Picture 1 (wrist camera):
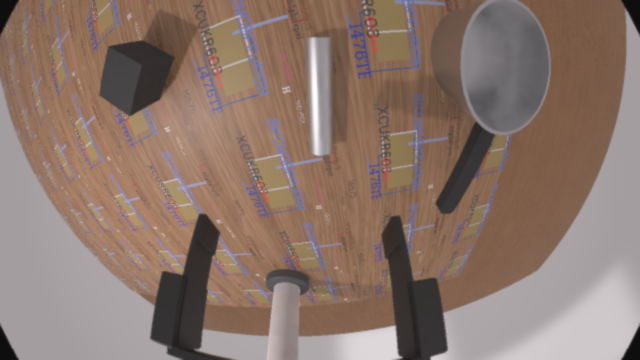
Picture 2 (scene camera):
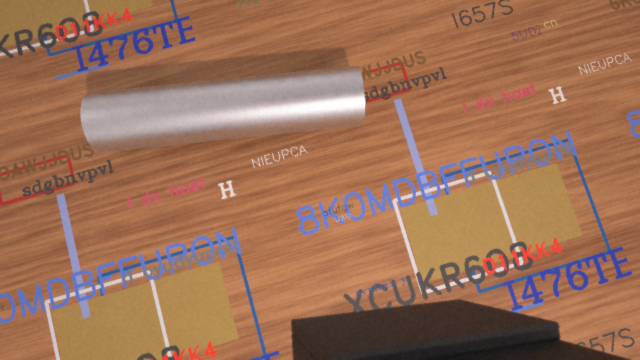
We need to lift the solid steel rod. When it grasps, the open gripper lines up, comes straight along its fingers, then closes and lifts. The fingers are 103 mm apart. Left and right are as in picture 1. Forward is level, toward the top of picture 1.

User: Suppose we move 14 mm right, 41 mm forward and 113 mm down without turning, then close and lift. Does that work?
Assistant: No

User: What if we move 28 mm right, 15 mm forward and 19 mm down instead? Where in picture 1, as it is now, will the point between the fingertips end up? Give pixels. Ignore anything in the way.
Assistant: [345, 185]

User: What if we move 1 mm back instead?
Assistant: [297, 228]
